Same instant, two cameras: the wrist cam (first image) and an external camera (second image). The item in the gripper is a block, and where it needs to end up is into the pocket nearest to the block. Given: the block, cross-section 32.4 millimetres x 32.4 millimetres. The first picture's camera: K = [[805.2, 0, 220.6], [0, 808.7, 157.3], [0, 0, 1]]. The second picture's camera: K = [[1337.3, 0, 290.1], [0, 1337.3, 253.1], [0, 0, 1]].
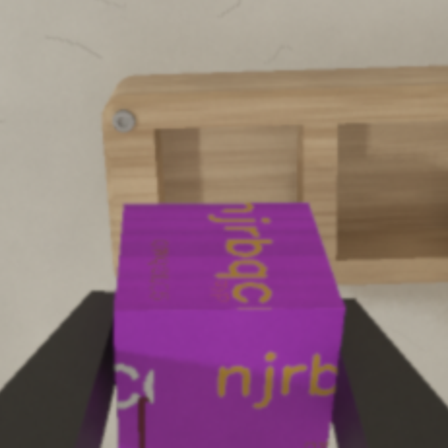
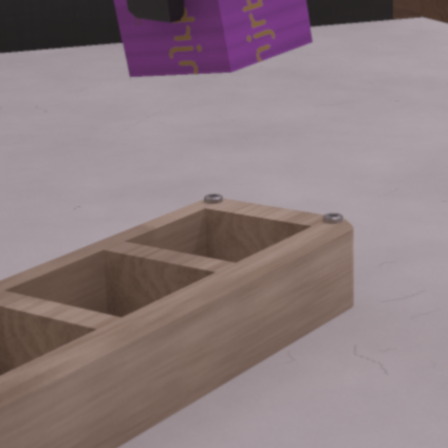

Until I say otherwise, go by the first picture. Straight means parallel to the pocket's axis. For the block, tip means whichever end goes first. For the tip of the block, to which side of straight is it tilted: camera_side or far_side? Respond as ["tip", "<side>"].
["tip", "camera_side"]
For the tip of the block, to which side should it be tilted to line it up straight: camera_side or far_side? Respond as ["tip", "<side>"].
["tip", "far_side"]
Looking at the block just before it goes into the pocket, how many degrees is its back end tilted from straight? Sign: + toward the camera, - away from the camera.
-8°
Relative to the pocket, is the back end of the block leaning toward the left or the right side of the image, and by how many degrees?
Toward the right side, 4 degrees
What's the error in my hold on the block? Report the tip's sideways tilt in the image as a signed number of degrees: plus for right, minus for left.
-4°
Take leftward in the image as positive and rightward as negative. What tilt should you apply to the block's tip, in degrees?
-4°
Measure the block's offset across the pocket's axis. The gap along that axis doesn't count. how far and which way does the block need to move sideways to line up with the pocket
3.4 mm right
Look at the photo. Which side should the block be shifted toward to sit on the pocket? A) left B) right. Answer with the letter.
B
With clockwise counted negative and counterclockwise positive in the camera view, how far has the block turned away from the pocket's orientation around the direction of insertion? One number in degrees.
-4°
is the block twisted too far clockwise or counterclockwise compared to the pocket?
clockwise
